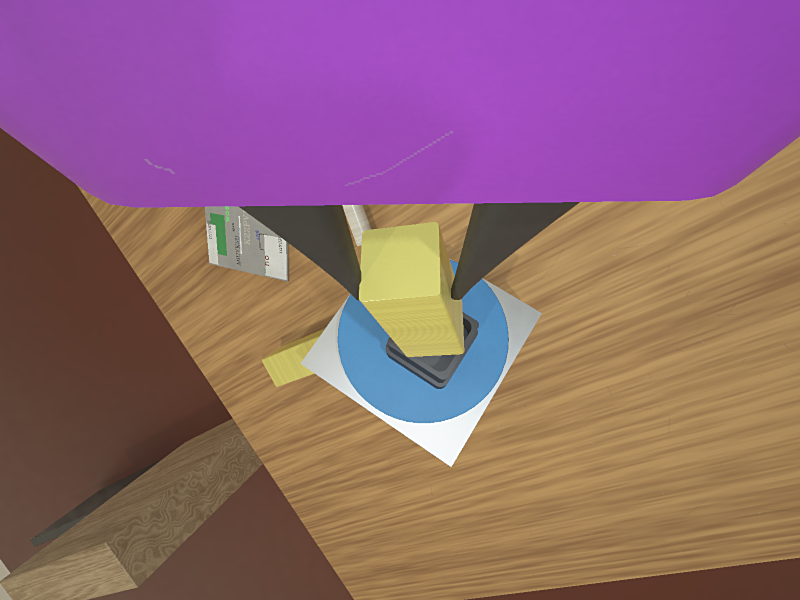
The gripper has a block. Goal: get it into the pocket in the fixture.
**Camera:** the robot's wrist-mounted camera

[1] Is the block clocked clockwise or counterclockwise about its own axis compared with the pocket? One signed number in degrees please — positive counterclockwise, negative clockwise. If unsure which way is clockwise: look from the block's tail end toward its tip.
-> 33
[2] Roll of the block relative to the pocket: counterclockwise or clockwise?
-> Counterclockwise
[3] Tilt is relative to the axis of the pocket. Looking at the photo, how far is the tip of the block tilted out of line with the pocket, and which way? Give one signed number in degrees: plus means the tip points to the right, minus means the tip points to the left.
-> 13°
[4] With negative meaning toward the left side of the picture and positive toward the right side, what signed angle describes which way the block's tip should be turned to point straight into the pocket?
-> -13°
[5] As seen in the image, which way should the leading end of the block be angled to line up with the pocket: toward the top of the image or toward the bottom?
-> top
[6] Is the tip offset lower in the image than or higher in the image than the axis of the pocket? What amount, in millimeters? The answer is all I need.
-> Lower, 6.6 mm
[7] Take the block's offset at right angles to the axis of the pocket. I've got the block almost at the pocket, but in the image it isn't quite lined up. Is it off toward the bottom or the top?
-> bottom
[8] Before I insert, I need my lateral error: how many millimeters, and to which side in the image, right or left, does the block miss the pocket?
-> 2.0 mm, left
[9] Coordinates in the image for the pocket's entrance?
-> (433, 333)
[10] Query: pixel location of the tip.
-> (434, 327)
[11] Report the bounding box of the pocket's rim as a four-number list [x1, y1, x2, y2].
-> [391, 293, 474, 375]
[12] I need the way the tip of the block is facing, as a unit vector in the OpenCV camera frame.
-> [0.24, 0.38, 0.89]
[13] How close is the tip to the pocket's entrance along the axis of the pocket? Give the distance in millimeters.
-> Hard to tell from nearly end-on: probably 31 to 56 mm. A side view would help.
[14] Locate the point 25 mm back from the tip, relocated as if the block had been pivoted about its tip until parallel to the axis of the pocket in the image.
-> (437, 312)
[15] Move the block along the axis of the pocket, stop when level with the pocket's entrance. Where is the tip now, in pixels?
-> (429, 345)
